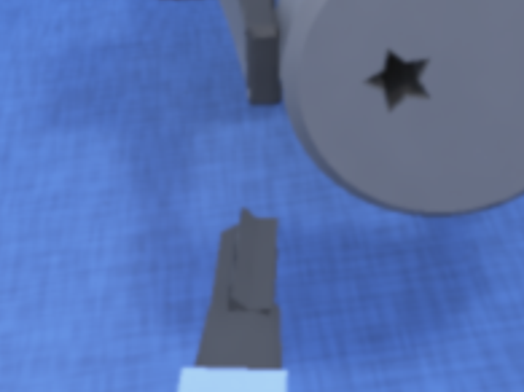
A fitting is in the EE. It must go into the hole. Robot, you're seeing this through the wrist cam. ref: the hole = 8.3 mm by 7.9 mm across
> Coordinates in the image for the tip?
[252, 231]
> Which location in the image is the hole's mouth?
[399, 80]
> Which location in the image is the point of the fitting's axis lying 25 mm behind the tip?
[238, 365]
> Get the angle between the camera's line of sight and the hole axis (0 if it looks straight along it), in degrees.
27°
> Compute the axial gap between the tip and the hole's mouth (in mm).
23.3 mm
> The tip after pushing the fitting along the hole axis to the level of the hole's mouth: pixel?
[246, 138]
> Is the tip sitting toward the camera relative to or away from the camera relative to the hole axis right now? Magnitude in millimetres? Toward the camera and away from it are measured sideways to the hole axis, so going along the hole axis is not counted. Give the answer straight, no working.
away, 4.4 mm
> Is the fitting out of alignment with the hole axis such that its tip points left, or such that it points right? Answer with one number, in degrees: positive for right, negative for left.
5
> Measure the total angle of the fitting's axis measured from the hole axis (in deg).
5°
